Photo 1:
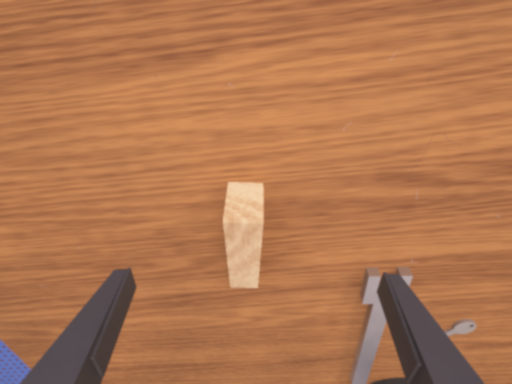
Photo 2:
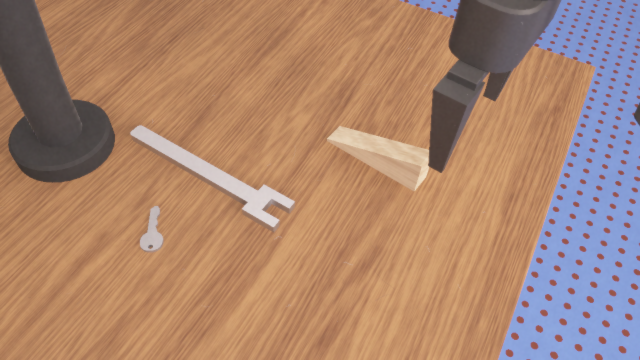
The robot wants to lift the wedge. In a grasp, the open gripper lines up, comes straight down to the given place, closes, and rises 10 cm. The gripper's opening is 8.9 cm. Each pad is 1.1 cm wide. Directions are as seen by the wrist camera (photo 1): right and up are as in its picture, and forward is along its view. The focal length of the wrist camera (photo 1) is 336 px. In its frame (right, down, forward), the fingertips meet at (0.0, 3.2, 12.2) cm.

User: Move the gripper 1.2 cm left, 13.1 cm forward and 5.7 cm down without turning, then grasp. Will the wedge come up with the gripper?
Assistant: No.

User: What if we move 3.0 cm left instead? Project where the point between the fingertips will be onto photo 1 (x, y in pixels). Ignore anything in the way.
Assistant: (174, 279)

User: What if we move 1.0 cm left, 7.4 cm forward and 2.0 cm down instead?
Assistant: (239, 279)

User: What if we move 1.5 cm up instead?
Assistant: (256, 238)

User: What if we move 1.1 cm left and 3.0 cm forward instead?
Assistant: (231, 262)

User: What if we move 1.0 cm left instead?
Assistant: (229, 279)

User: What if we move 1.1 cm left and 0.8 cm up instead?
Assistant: (227, 257)
